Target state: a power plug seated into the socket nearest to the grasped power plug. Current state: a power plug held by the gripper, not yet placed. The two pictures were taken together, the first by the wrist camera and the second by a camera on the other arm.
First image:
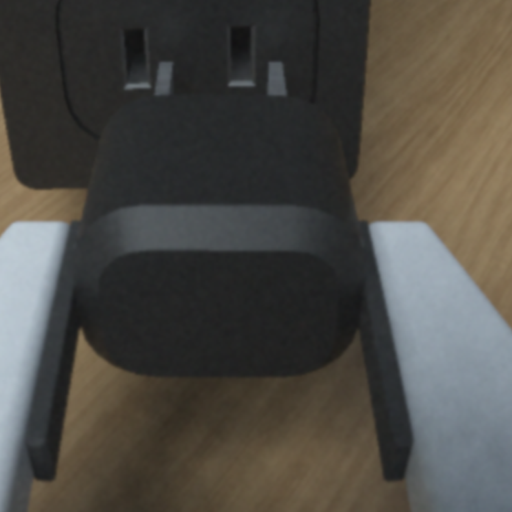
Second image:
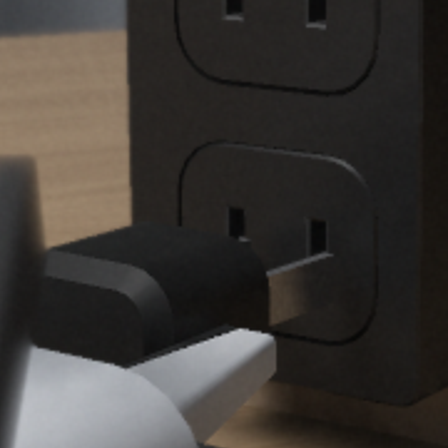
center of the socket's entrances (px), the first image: (188, 57)
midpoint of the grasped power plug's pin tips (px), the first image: (220, 84)
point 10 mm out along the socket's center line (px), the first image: (185, 95)
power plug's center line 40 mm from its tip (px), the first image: (219, 305)
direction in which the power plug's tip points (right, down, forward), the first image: [0.00, -0.61, 0.80]
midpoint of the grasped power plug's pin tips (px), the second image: (288, 269)
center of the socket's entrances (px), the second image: (275, 242)
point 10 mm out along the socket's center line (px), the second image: (229, 258)
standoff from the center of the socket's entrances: 2.7 mm
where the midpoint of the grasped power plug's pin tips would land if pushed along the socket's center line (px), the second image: (300, 264)
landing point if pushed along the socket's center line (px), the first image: (220, 74)

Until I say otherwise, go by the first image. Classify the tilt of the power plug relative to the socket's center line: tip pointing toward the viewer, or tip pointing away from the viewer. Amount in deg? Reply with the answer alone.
away, 1°

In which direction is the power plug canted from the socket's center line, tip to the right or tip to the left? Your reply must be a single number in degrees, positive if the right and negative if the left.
0

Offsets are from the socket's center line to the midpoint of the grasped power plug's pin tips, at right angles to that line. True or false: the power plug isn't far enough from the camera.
False

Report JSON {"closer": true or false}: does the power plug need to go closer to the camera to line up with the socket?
{"closer": true}

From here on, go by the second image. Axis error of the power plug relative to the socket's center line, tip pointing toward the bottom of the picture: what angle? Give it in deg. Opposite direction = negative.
1
